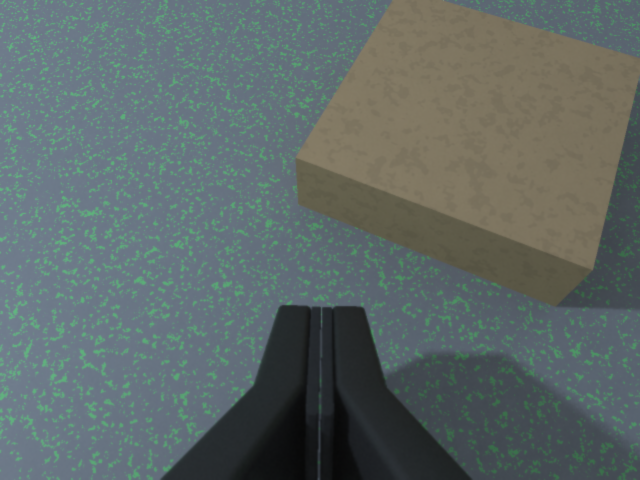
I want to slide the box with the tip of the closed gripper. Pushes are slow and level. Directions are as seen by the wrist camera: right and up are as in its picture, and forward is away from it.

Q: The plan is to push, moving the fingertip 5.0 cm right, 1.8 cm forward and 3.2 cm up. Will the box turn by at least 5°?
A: Yes.

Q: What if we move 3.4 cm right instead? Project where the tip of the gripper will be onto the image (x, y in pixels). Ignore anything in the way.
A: (483, 354)
